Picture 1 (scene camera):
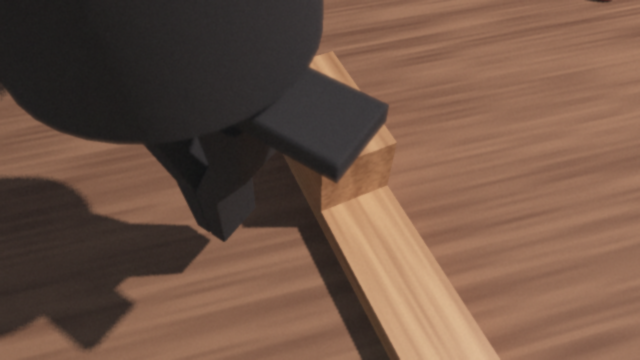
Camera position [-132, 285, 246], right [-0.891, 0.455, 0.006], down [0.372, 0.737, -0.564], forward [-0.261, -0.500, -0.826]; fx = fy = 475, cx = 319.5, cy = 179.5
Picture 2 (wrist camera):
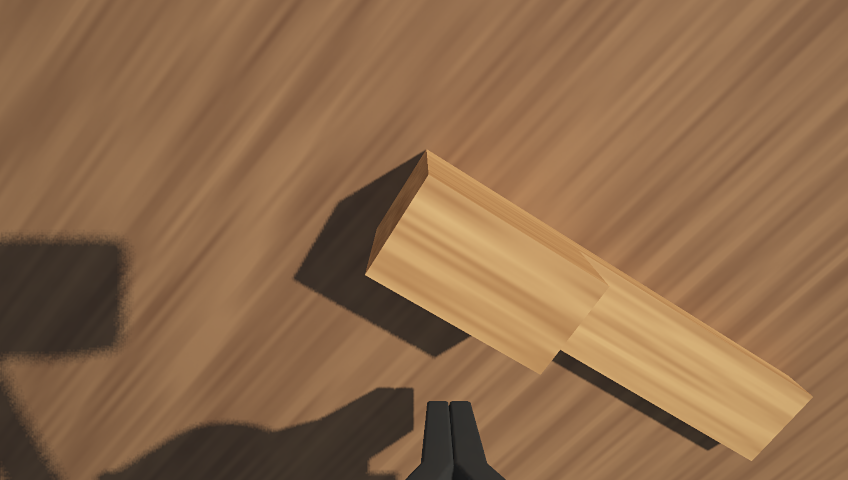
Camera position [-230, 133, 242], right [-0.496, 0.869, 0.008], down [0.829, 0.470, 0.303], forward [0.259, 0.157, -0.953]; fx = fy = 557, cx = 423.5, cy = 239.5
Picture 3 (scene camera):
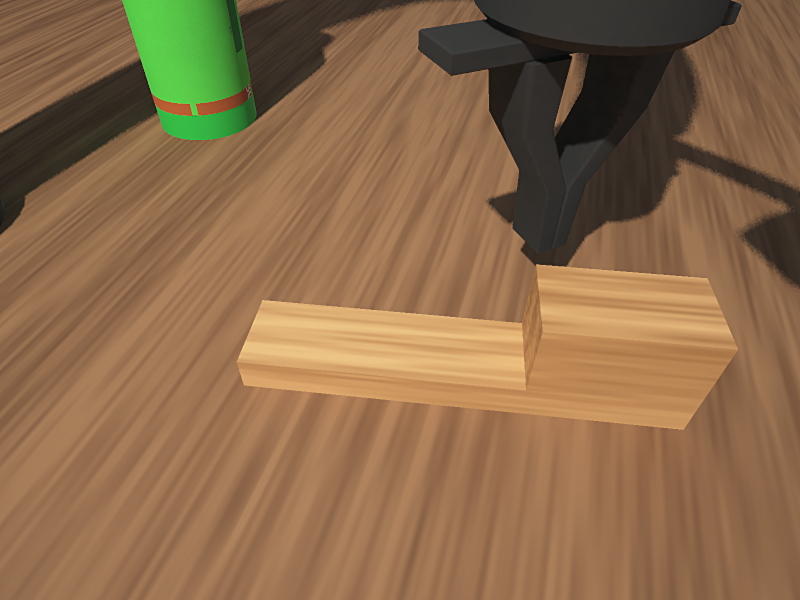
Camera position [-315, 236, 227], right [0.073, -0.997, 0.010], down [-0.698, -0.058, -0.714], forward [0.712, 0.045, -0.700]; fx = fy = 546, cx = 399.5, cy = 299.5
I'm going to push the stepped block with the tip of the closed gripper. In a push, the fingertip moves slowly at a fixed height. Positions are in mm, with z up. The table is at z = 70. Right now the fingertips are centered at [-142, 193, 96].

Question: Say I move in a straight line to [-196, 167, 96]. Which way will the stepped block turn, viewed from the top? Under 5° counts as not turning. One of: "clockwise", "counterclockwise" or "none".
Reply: clockwise
